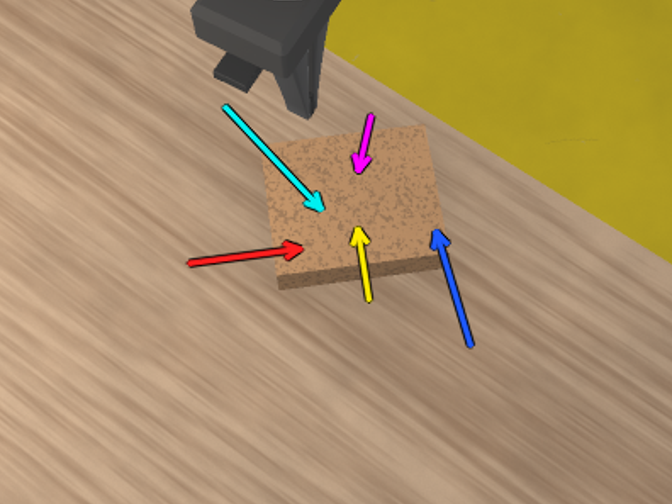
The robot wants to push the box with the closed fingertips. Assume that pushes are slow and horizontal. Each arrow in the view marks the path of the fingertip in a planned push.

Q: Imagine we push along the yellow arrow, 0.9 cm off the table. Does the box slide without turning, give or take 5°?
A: Yes.

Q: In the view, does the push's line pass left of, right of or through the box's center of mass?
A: Through it

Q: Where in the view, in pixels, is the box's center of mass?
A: [352, 206]

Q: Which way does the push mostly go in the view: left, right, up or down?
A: up

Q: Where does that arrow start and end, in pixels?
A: From [369, 299] to [357, 229]
